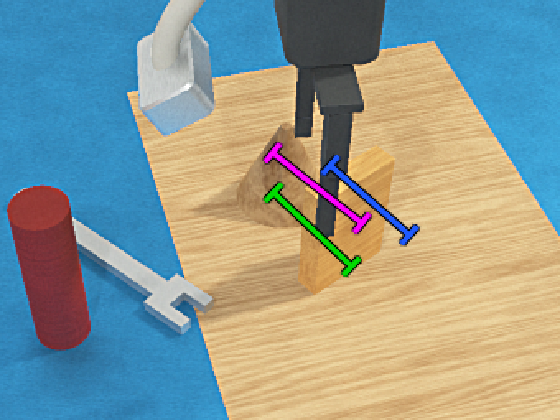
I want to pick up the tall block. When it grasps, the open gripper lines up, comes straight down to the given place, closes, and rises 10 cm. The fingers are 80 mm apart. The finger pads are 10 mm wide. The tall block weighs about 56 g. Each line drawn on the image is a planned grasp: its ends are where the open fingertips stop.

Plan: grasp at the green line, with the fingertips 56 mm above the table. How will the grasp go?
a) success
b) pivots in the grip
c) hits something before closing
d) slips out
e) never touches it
a
